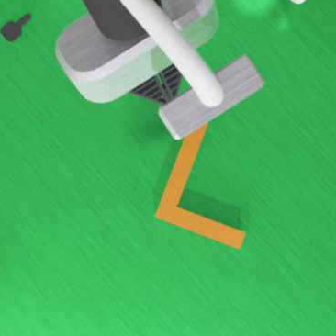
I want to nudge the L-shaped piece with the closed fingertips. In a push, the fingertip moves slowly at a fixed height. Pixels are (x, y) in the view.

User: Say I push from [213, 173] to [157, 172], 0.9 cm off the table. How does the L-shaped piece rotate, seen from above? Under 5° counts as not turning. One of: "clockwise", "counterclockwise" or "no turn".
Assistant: counterclockwise
